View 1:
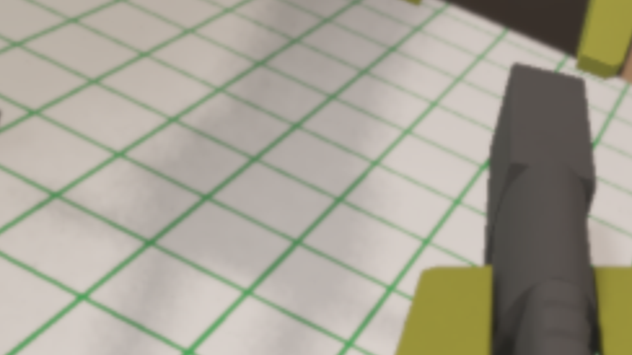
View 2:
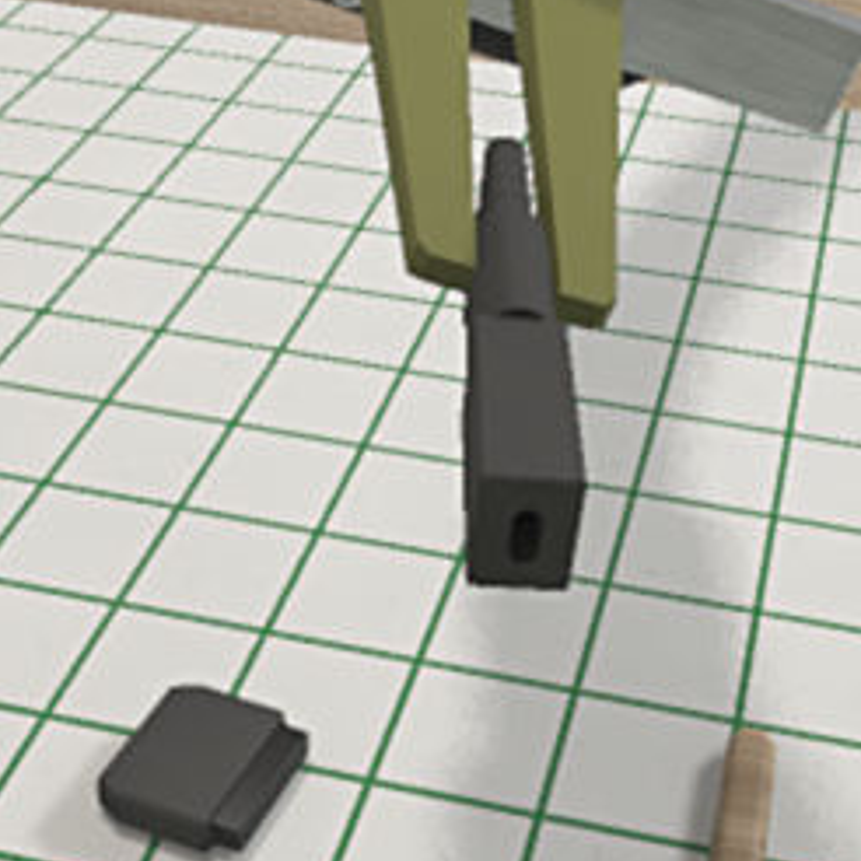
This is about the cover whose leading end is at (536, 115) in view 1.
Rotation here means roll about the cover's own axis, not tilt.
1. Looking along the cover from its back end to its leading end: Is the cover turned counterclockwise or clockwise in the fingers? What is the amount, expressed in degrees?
Clockwise, 14°
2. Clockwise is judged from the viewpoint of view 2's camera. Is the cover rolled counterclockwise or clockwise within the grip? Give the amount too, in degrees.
Counterclockwise, 14°
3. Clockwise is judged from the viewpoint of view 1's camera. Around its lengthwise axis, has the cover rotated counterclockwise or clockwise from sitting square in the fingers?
Clockwise
